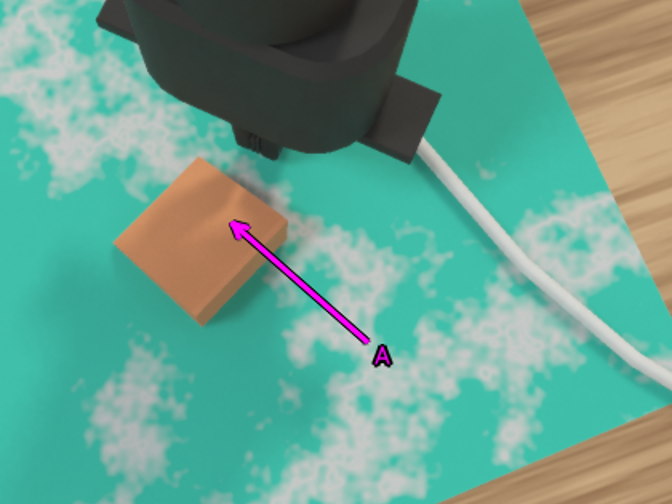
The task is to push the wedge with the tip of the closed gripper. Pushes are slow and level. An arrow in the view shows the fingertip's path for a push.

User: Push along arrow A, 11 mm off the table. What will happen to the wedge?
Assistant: It slides, and turns counterclockwise by about 25° (seen from above).
